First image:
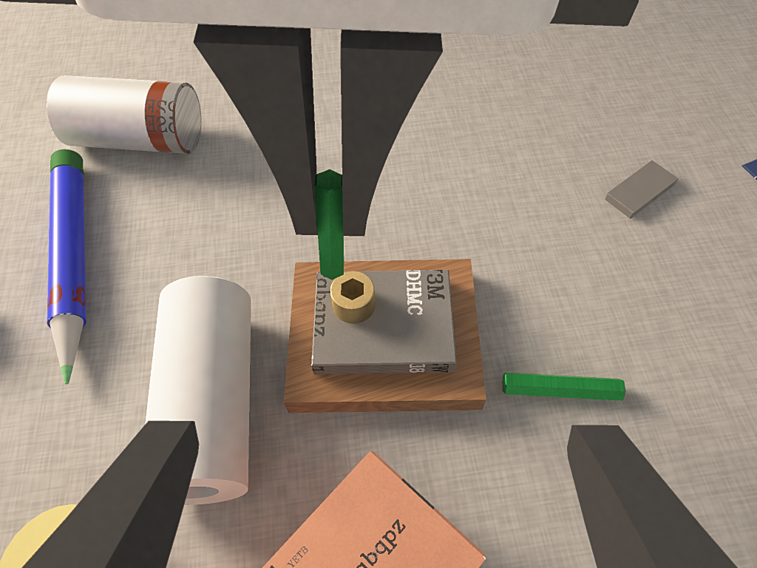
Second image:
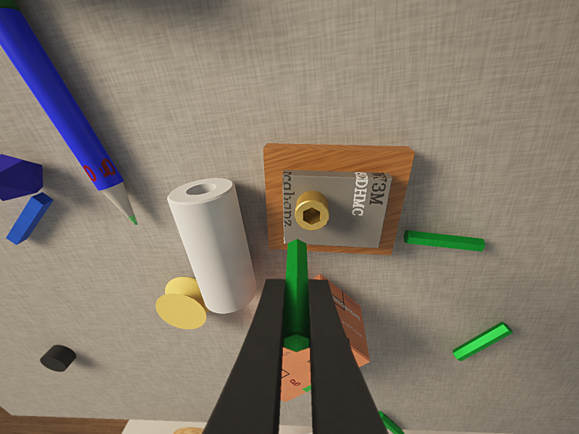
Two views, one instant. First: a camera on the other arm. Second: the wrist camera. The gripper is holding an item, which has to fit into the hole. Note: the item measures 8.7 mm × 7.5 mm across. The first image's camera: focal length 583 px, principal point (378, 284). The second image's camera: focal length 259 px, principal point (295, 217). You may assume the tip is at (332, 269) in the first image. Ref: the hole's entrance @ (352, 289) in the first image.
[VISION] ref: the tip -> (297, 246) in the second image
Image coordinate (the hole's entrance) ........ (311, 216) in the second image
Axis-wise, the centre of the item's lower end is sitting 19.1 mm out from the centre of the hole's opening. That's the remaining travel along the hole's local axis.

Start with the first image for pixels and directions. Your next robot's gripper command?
Swing the item's rear end 4.2 degrees to the left, pivoting on its tip. Move the item 6 mm to the right and 3 mm away from the viewer. Then push it straight in.

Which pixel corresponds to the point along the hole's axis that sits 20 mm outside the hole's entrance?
(348, 257)

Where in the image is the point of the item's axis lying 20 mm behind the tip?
(331, 233)

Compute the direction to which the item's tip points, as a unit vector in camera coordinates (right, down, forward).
[-0.05, 0.53, 0.85]

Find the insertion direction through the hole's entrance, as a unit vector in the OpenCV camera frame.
[0.03, 0.53, 0.85]

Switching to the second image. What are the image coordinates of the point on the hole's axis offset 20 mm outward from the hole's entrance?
(310, 240)

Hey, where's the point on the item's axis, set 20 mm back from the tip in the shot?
(296, 281)

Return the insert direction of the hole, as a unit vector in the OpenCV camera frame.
[0.08, -0.48, 0.87]

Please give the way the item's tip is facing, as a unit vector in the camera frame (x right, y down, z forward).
[0.01, -0.48, 0.87]

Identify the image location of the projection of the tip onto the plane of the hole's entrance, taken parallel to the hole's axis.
(300, 223)

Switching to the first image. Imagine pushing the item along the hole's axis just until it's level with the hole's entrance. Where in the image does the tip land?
(337, 299)
